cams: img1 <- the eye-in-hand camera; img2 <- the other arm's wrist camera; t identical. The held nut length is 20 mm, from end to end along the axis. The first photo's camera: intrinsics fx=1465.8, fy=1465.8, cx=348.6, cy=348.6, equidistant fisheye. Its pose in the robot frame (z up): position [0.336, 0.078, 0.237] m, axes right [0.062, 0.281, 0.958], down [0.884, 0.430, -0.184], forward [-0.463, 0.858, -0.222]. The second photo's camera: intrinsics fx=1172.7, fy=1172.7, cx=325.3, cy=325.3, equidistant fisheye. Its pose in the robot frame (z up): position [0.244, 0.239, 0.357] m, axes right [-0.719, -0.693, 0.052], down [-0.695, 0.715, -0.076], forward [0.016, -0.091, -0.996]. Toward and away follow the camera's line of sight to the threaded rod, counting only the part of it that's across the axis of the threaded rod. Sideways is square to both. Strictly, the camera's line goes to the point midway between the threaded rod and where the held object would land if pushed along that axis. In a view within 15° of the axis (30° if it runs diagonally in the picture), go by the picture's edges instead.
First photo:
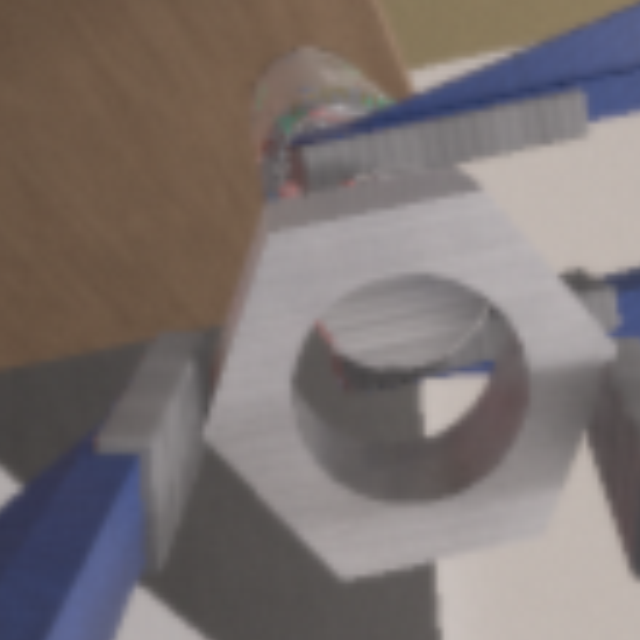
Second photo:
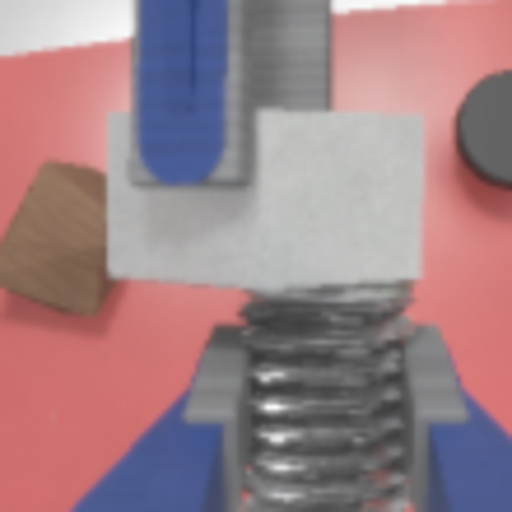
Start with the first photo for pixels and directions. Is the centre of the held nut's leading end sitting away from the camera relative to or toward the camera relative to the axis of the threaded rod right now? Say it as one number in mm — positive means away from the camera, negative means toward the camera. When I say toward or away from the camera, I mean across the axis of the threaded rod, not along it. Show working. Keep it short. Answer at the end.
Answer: The first photo: leading end at (392, 342), threaded rod at (400, 274)
The second photo: leading end at (267, 269), threaded rod at (325, 274)
Let g be the gap along the axis, d the offset away from the first photo's camera, and s the offset to the right in the first photo
s ≈ -4.3 mm
In the first photo it looks 6.4 mm out along the axis: 0.24 g + 0.97 d + 0.05 s = 6.4
In the second photo it looks 0.7 mm out along the axis: 0.99 g - 0.03 d - 0.12 s = 0.7
Solving: g = 0.4 mm, d = 6.7 mm
Final answer: +6.7
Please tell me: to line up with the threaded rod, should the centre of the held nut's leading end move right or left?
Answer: Right
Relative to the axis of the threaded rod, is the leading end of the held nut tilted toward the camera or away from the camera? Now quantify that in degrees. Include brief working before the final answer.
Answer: Leading end at (392, 342)
20 mm back along its center line: (411, 390)
If it were straight, that would be at (413, 392)
The difference has a component of 2.3 px toward the camera
At about 9.16 px/mm, that's 2.3 / 9.16 = 0.3 mm
Its rear end leans asin(0.3 / 20) = 1° that way, so its leading end points away from the camera
Final answer: 1° away
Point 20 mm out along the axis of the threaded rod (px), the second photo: (325, 119)
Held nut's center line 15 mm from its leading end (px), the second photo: (268, 155)
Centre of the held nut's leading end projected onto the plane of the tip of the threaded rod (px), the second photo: (267, 272)
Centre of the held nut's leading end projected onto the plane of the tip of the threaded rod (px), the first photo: (391, 341)
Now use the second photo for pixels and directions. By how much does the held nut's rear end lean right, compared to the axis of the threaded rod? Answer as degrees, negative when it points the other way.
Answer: +1
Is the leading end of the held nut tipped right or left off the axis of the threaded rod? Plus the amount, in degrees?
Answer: 1° left
